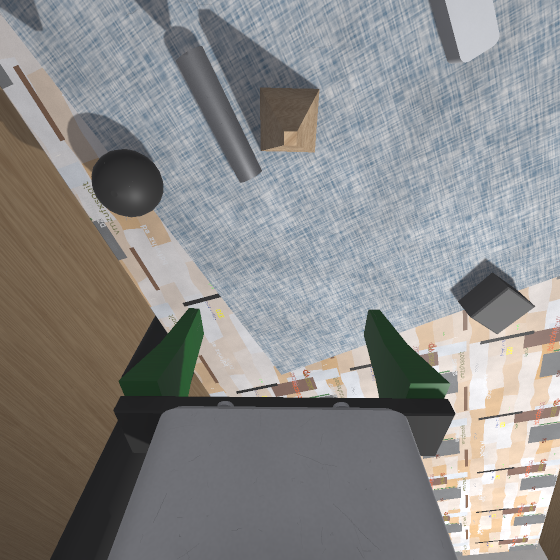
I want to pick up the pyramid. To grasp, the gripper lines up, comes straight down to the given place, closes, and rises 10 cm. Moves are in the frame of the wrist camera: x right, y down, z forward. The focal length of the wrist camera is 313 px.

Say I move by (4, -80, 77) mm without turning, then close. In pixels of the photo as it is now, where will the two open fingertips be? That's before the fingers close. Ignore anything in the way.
(235, 194) and (342, 195)

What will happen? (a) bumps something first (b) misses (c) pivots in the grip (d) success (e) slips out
b

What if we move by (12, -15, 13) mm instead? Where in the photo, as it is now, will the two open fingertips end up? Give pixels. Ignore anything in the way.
(231, 287) and (382, 287)

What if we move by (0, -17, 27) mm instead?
(214, 283) and (352, 284)

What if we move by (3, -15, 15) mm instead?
(215, 286) and (364, 287)

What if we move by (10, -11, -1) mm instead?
(223, 296) and (388, 297)

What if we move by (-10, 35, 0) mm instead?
(180, 395) and (344, 397)

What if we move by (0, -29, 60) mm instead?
(224, 264) and (340, 265)

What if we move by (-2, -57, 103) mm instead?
(231, 232) and (327, 232)

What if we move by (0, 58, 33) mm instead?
(216, 415) and (349, 416)
